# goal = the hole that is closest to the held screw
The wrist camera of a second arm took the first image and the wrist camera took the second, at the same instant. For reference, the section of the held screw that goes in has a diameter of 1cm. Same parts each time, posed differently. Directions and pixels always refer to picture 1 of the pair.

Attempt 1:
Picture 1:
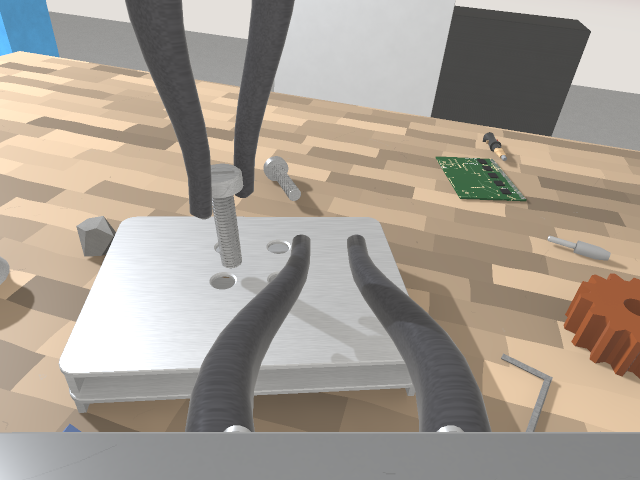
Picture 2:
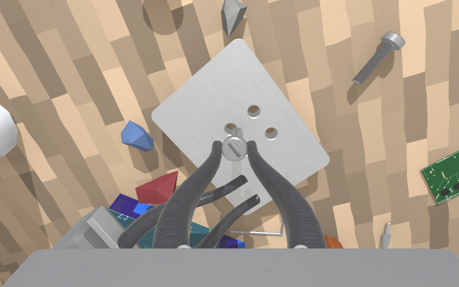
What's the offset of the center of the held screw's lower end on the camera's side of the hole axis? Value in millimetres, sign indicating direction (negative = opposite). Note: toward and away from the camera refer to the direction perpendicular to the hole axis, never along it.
-5
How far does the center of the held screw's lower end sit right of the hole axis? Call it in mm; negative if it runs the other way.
5
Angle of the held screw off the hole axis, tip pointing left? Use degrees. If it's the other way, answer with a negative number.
-4
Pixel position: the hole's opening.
(223, 280)
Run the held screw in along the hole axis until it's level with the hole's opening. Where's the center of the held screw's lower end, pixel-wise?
(232, 273)
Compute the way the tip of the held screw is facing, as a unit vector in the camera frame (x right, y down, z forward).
[0.00, 0.81, 0.59]
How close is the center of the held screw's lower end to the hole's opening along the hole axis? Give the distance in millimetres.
7 mm

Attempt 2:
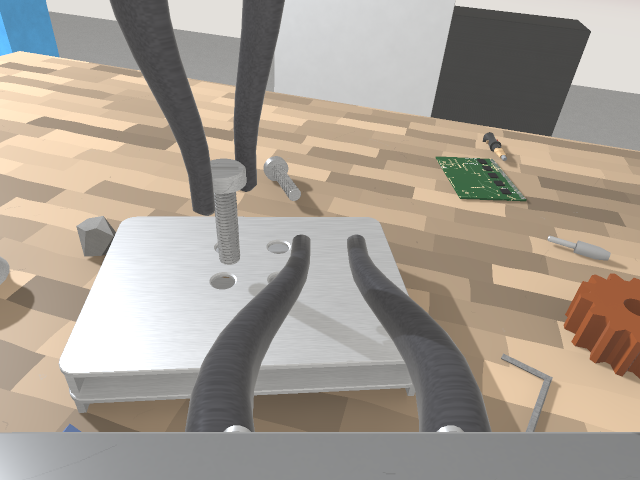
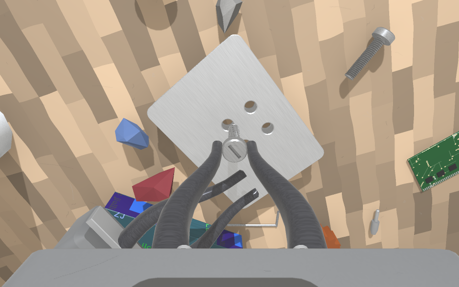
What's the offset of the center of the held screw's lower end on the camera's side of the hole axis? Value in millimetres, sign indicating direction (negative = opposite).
-3
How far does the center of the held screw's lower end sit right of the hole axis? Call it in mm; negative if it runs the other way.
4
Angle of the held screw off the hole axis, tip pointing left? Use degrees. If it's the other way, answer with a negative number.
-1
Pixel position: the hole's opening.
(223, 280)
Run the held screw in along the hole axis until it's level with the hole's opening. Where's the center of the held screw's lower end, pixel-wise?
(230, 275)
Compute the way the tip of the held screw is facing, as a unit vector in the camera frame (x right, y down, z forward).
[-0.05, 0.80, 0.59]
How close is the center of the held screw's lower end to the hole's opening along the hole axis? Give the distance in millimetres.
10 mm

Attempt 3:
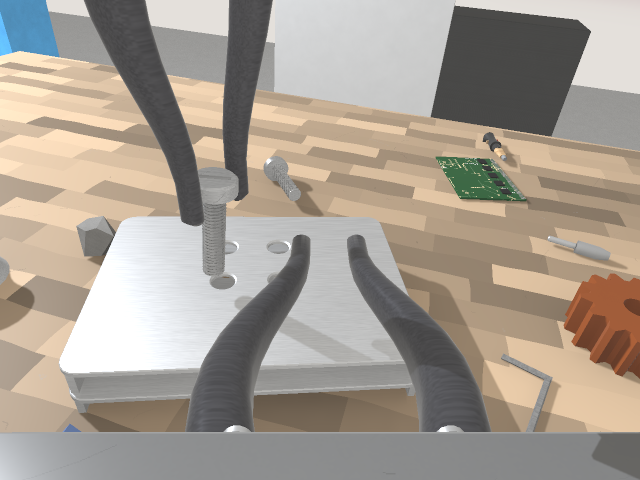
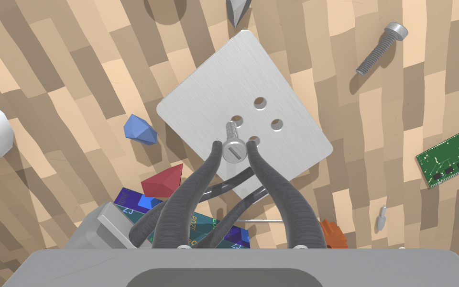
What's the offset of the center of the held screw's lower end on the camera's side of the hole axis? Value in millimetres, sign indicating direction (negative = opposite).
4
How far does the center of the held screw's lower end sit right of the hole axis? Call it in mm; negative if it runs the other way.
-4
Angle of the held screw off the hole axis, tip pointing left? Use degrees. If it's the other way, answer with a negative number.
4
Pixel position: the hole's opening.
(223, 280)
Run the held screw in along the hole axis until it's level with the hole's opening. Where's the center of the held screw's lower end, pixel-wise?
(215, 287)
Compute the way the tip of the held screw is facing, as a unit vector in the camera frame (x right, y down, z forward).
[-0.14, 0.80, 0.58]
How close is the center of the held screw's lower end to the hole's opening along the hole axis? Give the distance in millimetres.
10 mm
